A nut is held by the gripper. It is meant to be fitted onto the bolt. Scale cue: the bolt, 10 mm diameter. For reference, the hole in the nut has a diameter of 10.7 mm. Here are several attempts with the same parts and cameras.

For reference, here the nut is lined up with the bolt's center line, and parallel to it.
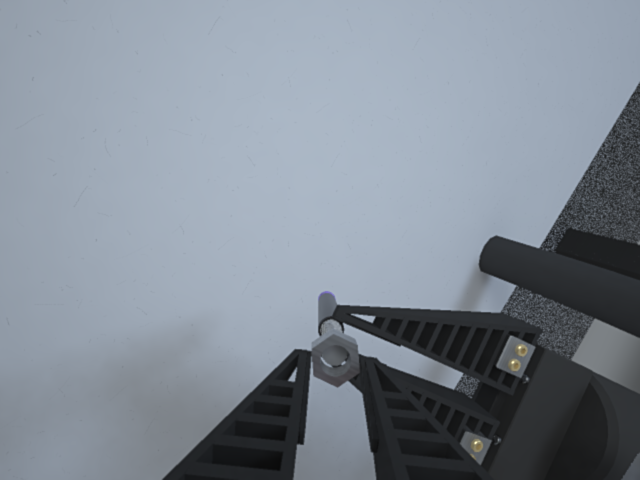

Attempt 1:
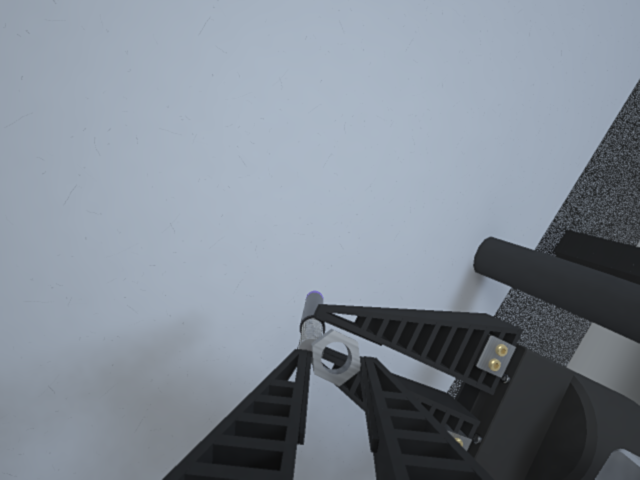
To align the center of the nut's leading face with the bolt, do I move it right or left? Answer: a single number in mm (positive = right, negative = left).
-8

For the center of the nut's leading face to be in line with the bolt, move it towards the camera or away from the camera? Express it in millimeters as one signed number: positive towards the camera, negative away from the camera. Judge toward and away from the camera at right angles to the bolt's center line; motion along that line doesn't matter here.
1
